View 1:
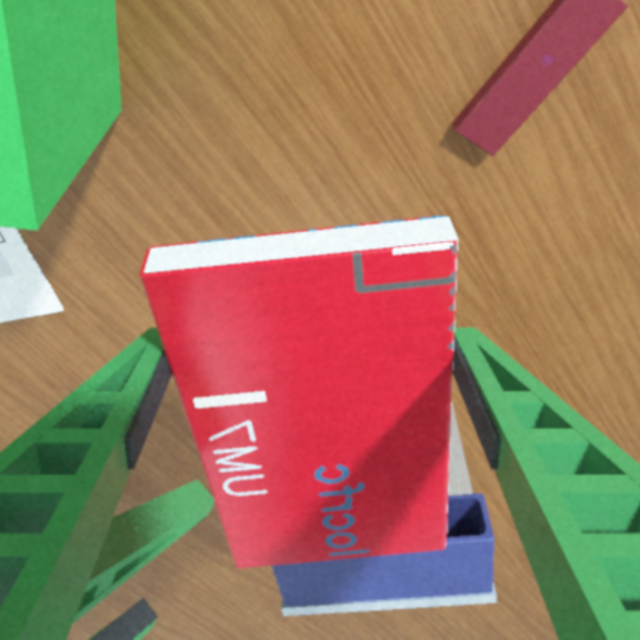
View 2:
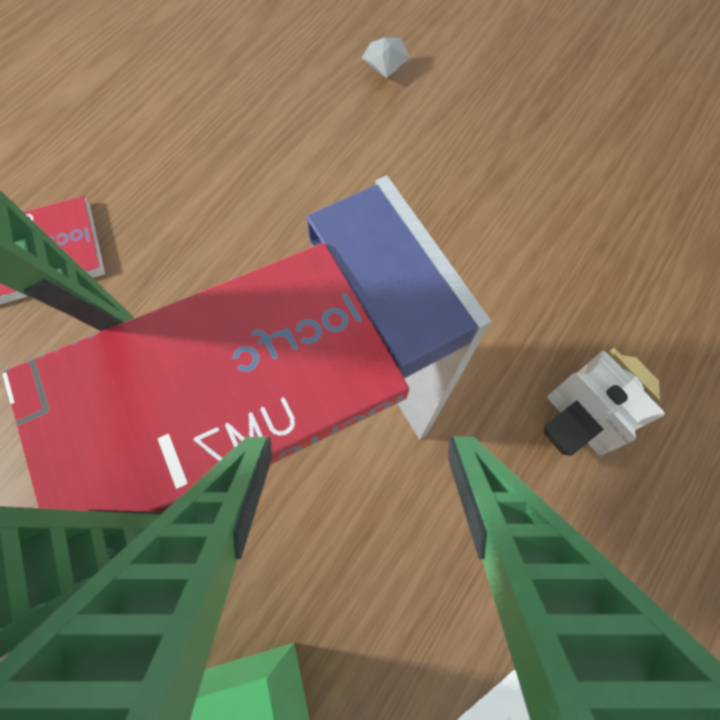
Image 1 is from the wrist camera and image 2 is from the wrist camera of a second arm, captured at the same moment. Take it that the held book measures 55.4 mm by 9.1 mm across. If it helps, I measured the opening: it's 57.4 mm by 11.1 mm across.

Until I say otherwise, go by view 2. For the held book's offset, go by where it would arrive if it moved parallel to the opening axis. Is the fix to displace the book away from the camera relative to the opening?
Yes

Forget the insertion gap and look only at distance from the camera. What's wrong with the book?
Too close to the camera.

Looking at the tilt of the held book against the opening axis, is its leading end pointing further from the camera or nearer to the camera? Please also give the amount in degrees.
0°

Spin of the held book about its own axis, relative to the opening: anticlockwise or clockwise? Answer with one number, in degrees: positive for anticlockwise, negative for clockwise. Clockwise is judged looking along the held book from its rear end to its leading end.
3

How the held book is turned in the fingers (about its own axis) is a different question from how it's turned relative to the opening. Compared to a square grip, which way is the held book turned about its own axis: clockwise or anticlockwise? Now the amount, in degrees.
2° anticlockwise
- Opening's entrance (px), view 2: (350, 297)
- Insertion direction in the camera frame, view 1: [0.14, 0.83, 0.54]
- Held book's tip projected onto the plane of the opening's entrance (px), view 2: (367, 315)
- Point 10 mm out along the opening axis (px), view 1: (373, 501)

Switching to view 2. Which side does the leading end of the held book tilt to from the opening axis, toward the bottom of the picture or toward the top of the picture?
Down

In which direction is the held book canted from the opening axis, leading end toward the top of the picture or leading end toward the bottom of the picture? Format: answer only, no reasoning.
Down
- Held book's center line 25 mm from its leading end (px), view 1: (331, 487)
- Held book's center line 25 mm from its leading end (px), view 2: (287, 351)
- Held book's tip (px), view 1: (339, 542)
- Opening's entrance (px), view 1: (377, 523)
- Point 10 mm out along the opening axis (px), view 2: (323, 311)
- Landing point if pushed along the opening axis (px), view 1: (339, 545)
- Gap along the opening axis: 1 mm
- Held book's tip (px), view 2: (363, 317)

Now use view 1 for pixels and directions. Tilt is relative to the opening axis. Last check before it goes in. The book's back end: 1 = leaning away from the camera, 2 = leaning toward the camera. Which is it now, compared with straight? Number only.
2

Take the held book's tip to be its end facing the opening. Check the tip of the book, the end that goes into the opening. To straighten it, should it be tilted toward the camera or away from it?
Toward the camera
